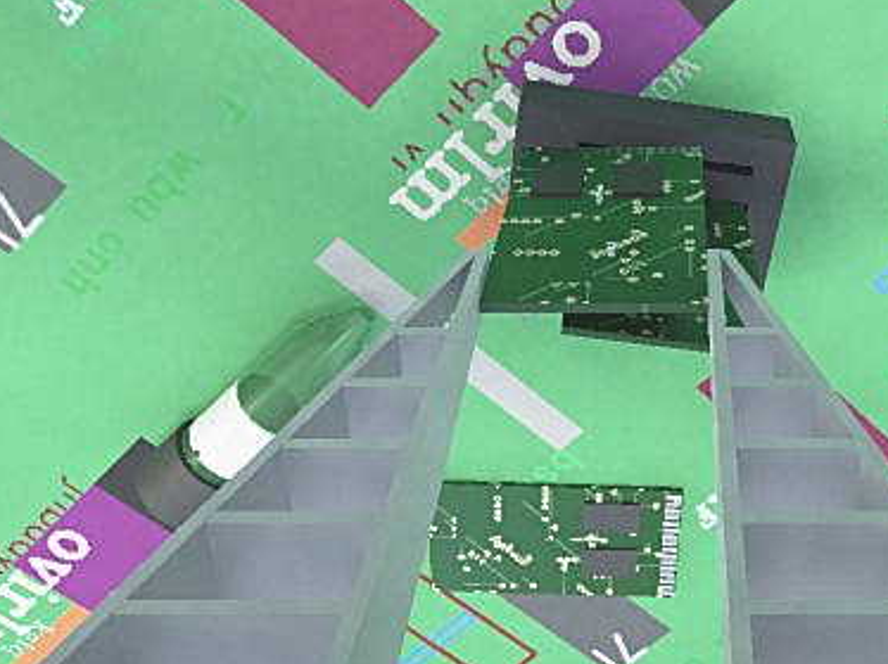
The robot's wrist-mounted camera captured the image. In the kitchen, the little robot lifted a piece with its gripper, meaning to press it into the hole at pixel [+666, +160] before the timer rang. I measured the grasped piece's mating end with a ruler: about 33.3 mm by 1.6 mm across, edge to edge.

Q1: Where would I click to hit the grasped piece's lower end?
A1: [612, 150]
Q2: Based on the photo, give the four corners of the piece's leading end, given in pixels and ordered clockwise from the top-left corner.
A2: [523, 146], [701, 146], [701, 154], [523, 154]
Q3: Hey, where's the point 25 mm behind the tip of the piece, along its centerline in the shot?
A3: [605, 206]
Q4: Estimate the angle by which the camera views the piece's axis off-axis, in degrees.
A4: 23
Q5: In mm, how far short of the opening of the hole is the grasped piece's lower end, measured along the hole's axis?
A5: 3.1 mm
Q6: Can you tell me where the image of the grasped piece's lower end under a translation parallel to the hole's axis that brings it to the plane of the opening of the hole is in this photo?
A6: [612, 144]
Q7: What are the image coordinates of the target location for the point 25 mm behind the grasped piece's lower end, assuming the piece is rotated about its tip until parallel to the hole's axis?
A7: [610, 207]
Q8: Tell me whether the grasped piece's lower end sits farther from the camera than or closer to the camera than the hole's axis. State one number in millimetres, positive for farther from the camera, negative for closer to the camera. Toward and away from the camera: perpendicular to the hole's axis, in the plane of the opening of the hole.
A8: -3.6
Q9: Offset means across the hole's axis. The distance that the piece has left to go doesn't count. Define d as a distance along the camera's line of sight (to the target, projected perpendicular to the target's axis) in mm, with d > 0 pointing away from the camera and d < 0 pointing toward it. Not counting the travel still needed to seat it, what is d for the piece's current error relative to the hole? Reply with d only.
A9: -3.6
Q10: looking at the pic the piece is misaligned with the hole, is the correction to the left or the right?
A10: to the right
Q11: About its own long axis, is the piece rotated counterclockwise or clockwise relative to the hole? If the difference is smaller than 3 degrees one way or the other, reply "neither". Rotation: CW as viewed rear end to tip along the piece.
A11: counterclockwise
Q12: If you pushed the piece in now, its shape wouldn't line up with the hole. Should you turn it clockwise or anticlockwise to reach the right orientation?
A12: Turn it clockwise.
